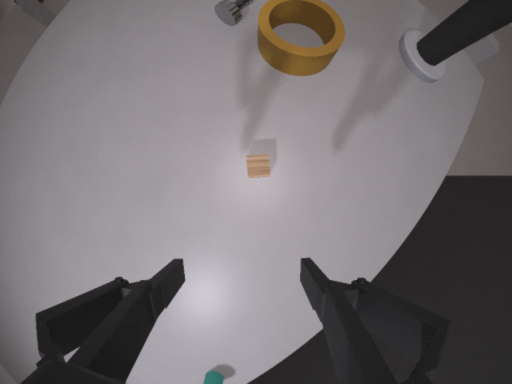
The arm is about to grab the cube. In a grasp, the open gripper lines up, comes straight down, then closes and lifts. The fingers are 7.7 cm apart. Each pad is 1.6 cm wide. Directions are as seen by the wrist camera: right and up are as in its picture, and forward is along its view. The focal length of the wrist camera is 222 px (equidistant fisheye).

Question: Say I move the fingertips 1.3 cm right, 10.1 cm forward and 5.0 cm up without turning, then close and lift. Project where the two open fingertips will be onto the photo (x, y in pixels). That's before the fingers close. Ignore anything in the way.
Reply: (223, 193) and (294, 192)

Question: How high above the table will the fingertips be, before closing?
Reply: 1.0 cm

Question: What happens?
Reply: The fingers miss it, and close on air.

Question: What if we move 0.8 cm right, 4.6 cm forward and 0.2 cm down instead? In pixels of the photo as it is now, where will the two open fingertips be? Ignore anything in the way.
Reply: (209, 254) and (299, 253)

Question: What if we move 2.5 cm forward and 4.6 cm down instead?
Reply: (198, 310) and (291, 310)
